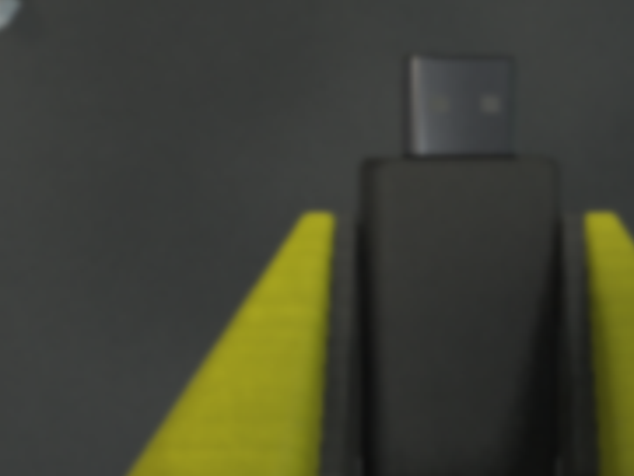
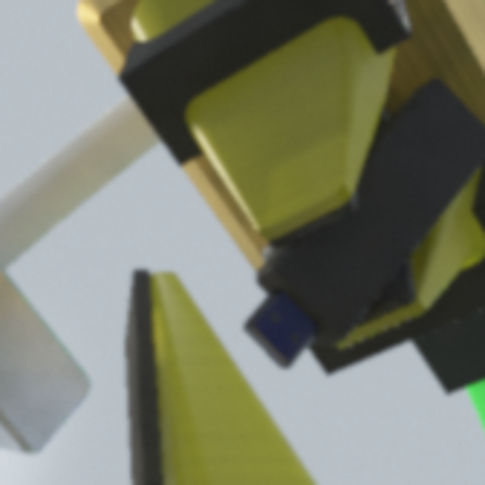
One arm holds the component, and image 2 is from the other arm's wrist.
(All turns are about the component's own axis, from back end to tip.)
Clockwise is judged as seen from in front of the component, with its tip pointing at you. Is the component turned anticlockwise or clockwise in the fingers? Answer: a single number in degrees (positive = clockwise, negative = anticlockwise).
-17
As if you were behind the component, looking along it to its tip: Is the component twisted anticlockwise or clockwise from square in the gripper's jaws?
clockwise
